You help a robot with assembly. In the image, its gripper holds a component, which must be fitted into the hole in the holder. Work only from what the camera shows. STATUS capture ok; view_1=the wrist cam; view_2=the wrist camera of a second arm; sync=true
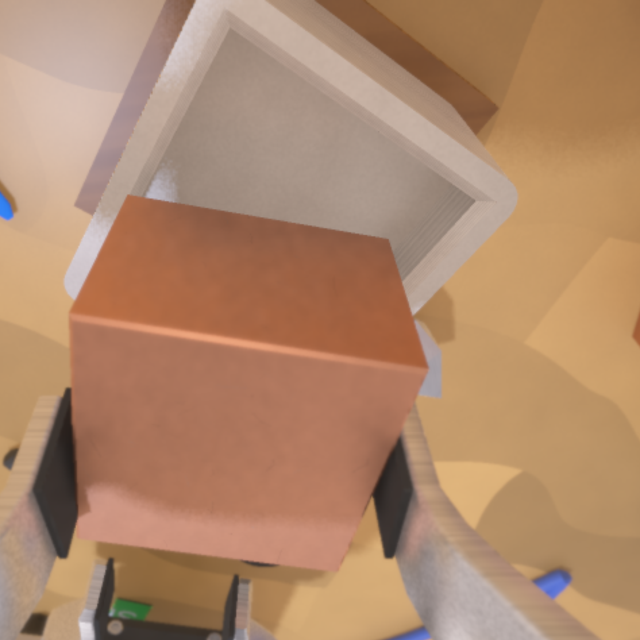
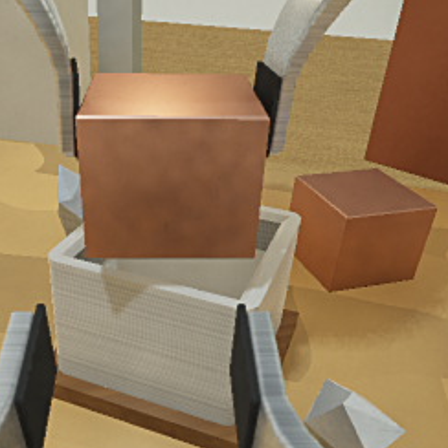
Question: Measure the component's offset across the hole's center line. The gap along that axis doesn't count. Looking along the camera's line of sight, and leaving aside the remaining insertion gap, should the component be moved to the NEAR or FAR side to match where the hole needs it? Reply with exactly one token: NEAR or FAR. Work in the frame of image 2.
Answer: FAR
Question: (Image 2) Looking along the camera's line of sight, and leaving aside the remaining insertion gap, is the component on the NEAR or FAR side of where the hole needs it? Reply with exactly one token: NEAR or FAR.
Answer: NEAR
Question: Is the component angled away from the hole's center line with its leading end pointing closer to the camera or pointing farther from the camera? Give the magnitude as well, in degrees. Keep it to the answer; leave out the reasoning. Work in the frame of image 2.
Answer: Closer, 1 degree
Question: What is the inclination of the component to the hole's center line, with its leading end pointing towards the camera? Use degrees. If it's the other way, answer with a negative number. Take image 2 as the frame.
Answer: +1
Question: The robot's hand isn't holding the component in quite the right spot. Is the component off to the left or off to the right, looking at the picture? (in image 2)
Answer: It's off to the left.
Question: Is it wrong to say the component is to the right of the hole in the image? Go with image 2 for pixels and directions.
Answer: Yes
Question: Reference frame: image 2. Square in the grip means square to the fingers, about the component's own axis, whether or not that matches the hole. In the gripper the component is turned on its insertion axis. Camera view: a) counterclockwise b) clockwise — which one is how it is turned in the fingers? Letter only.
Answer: b
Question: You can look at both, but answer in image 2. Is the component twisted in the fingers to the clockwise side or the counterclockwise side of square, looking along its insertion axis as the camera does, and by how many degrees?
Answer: the clockwise side, 9 degrees
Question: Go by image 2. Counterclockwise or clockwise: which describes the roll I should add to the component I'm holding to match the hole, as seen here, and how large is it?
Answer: Clockwise, 23°.
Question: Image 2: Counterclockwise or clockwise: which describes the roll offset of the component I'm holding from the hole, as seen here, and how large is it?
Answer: Counterclockwise, 23°.
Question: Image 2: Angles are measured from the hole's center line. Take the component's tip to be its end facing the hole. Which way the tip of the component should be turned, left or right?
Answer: It should be turned to the left.
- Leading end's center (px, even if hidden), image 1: (240, 324)
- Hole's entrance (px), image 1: (278, 247)
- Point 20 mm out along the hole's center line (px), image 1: (280, 311)
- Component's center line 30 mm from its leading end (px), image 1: (229, 445)
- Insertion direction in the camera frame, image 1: [0.01, -0.66, 0.75]
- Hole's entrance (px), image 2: (183, 234)
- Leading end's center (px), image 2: (169, 222)
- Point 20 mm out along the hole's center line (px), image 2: (187, 170)
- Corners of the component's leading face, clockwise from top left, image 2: (102, 193), (234, 194), (252, 258), (88, 258)
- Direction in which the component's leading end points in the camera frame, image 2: [-0.01, 0.83, 0.56]
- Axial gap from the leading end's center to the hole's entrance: 9.3 mm
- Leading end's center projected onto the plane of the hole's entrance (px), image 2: (167, 252)
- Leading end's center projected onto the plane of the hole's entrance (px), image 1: (241, 295)
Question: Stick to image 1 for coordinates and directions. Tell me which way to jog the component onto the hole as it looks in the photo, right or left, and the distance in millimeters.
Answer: Right, 6.6 millimeters
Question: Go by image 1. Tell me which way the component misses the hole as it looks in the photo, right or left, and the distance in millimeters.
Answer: Left, 6.6 millimeters
